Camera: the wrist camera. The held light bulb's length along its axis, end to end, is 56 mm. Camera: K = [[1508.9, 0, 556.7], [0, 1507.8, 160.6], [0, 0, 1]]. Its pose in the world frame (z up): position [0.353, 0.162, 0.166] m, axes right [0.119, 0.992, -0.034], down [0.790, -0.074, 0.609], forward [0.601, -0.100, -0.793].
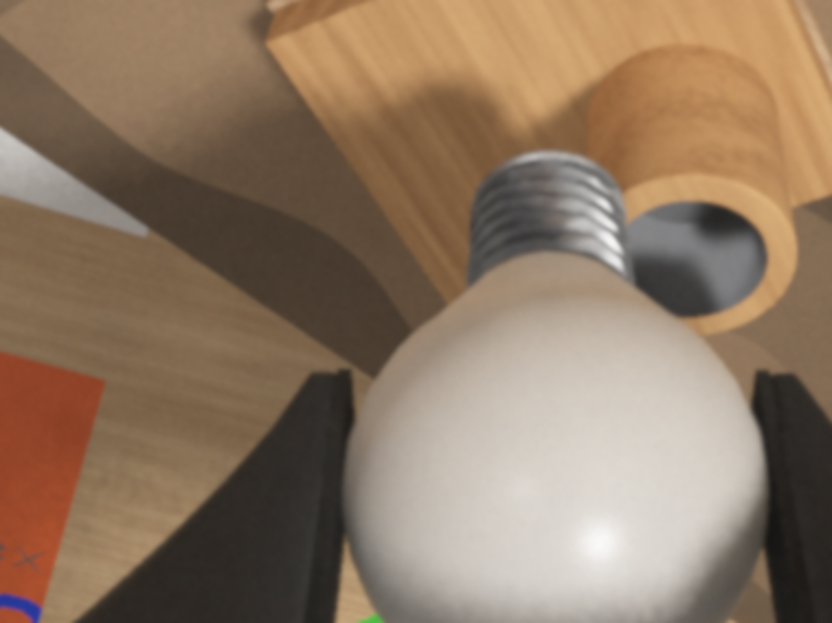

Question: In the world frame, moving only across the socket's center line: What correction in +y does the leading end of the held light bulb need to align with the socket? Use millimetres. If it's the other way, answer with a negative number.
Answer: 14.4
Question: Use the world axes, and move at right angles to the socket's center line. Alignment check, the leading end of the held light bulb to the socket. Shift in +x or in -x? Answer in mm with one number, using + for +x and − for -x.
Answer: 11.6
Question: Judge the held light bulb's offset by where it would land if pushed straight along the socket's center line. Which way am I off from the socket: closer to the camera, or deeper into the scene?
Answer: Closer to the camera.
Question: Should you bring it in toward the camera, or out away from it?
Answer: Out away from it
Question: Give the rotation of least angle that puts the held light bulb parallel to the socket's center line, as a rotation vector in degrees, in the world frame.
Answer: [3, 0, 0]
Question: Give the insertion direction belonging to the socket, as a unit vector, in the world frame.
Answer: [0.00, 0.00, -1.00]
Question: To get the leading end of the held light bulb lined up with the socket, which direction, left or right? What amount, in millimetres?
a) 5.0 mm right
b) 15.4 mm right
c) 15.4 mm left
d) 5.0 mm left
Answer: b
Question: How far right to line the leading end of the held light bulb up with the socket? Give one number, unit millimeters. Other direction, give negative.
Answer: 15.4
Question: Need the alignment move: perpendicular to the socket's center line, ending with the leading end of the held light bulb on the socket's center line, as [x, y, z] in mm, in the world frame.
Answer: [11.6, 14.4, 0.0]
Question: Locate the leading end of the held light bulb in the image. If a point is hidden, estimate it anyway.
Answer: (548, 208)
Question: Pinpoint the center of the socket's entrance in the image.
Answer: (689, 261)
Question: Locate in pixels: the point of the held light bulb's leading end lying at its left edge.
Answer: (476, 210)
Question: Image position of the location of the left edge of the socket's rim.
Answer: (611, 260)
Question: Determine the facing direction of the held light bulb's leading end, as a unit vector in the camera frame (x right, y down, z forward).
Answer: [-0.02, -0.61, 0.79]
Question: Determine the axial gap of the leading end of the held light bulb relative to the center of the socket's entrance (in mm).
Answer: 3.2 mm
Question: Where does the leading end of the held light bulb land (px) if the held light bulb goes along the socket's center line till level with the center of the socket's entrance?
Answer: (549, 189)
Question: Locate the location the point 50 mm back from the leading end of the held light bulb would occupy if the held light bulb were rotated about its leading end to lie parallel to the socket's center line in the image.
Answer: (523, 602)
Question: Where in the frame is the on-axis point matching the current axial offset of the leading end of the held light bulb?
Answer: (690, 280)
